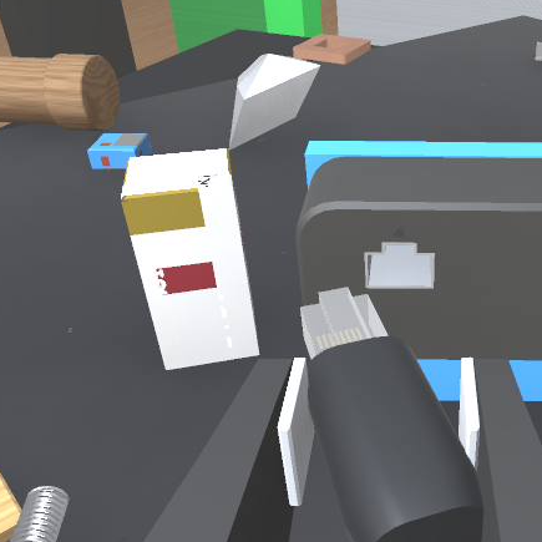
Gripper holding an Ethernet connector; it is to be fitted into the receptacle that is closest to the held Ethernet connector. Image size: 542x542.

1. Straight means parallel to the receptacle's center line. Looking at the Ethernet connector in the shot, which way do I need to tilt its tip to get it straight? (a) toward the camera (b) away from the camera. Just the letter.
a
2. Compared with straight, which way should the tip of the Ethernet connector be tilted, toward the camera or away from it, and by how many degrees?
Toward the camera, 3°
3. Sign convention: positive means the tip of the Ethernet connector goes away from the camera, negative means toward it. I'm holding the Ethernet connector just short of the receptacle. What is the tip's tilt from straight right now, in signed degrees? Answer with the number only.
3
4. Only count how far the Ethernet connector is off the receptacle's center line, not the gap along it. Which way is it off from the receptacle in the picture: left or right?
Left
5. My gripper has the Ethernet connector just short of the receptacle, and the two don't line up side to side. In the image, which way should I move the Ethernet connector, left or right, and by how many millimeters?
Right, 10.6 mm
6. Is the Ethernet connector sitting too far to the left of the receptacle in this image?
Yes
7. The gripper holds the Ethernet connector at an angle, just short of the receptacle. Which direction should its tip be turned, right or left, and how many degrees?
Right, 19 degrees
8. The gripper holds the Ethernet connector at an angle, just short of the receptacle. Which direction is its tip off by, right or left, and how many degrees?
Left, 19 degrees
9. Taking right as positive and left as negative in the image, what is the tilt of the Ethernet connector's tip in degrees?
-19°
